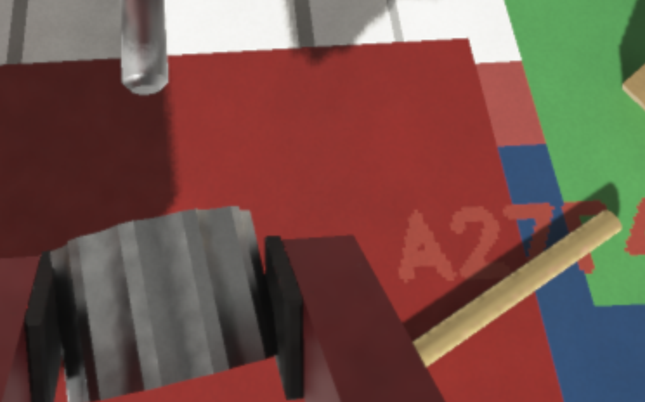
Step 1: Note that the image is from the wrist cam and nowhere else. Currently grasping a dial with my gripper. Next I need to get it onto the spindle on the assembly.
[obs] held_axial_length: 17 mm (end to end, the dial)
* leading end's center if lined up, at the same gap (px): [151, 245]
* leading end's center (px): [151, 233]
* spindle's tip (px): [145, 89]
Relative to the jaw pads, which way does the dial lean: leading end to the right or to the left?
left
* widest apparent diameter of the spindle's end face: 28 px
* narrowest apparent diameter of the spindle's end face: 9 px
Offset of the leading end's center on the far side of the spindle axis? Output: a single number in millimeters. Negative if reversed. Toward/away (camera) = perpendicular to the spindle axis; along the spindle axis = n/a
-12
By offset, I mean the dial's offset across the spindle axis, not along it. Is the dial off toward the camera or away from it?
toward
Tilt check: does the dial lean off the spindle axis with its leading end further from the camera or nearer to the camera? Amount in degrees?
further, 0.6°
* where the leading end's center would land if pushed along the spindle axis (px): [144, 63]
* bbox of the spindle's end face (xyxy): [131, 85, 159, 94]
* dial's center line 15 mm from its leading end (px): [174, 360]
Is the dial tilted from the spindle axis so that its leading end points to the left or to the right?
left
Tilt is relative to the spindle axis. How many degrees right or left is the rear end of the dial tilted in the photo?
8.4° right.
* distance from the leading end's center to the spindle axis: 12 mm
